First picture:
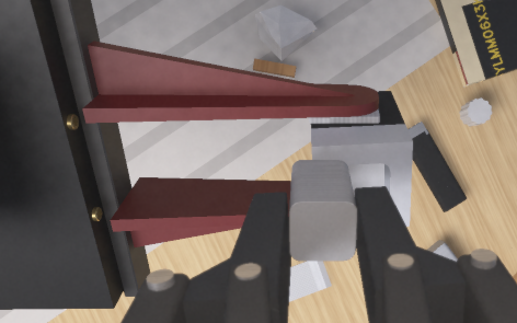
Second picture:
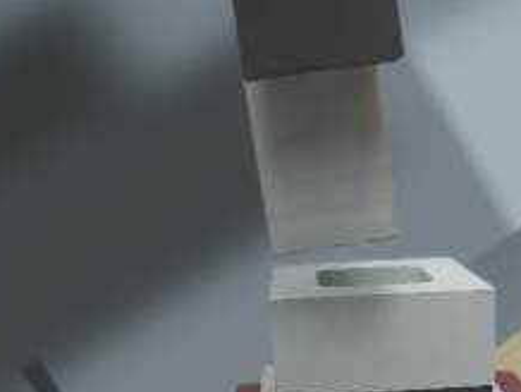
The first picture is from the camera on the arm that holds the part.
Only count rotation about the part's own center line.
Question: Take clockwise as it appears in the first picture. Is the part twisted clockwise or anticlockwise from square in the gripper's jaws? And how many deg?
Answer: Clockwise, 3.8 deg
